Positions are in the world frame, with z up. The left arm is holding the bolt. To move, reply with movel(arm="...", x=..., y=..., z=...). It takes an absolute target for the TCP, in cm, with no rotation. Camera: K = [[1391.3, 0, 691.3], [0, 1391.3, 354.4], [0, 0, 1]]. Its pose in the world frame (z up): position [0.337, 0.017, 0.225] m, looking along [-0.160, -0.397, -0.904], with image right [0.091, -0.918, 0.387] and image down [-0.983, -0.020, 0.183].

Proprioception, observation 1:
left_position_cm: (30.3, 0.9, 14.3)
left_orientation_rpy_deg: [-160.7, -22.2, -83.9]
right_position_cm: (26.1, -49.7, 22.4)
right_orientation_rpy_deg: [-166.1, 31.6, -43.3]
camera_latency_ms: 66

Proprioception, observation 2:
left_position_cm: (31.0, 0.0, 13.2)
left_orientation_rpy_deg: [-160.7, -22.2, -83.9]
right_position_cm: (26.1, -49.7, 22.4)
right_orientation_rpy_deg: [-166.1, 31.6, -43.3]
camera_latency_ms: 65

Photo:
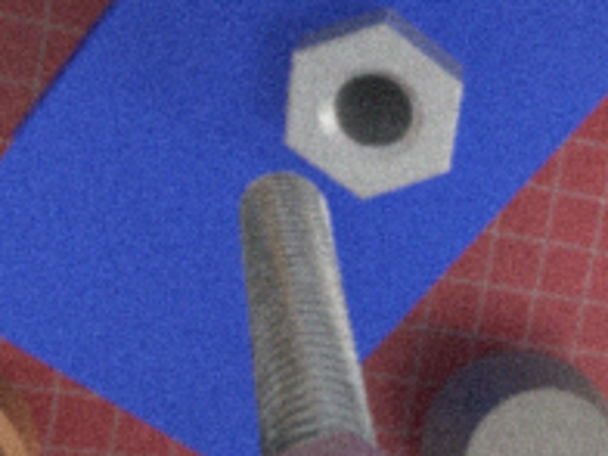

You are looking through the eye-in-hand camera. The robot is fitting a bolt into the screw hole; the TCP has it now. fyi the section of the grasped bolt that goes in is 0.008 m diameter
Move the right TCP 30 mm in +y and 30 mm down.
movel(arm="right", x=26.1, y=-46.7, z=19.4)
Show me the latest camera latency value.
65 ms
